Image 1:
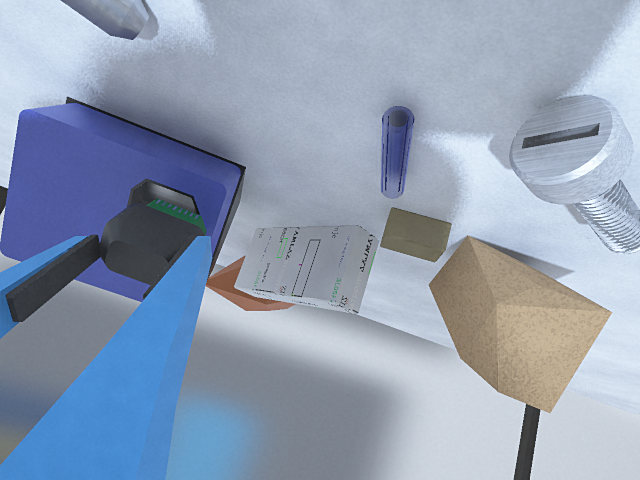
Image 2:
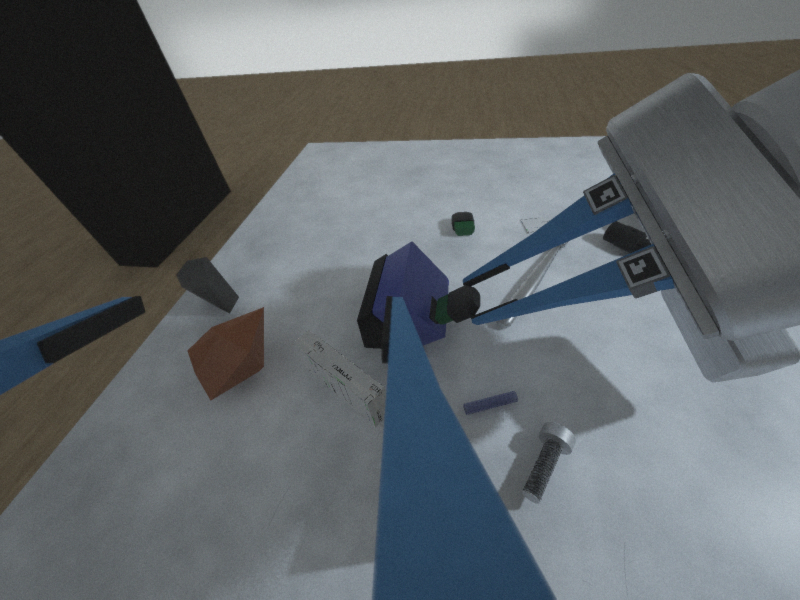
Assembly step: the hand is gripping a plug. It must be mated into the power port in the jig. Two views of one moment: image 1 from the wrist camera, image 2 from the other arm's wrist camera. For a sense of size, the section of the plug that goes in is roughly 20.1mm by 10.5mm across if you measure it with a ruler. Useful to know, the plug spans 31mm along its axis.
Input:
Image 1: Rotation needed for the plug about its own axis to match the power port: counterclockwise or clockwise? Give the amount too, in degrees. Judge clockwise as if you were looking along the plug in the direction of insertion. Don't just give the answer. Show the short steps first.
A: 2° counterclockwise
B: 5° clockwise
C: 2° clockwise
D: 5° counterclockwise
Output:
Across its tip, its midline runs from (143, 209) to (205, 233)
Matched to the power port, that would run from (143, 210) to (206, 232)
So it's rolled about 2° clockwise
So: A

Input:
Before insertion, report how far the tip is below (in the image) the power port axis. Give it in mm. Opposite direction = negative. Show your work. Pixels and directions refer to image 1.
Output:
Tip at (174, 221), power port at (164, 205)
Gap along the axis ≈ 5.9 mm
Pushed straight in, it lands at (180, 215)
Its miss has a component of 10.6 px down in the image
Scale that way ≈ 2.98 px/mm
Offset = 10.6 / 2.98 = 3.6 mm
So: 3.6

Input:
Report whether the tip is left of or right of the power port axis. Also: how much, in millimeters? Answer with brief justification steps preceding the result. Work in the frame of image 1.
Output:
Tip at (174, 221), power port at (164, 205)
Gap along the axis ≈ 5.9 mm
Pushed straight in, it lands at (180, 215)
Its miss has a component of 14.4 px right
Scale that way ≈ 3.1 px/mm
Offset = 14.4 / 3.1 = 4.6 mm
So: Right, 4.6 mm
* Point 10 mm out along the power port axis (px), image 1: (153, 214)
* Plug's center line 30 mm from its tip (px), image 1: (137, 262)
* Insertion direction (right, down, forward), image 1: [0.00, -0.37, 0.93]
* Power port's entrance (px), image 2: (435, 311)
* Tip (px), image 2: (440, 313)
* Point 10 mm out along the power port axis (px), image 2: (446, 306)
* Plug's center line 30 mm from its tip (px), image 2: (475, 297)
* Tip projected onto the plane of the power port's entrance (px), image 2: (433, 315)

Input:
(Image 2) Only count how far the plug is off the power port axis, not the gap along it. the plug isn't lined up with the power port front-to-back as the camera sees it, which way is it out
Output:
forward, toward the camera

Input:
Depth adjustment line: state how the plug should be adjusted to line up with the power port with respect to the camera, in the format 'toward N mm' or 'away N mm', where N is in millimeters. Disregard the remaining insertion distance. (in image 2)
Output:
away 5.2 mm
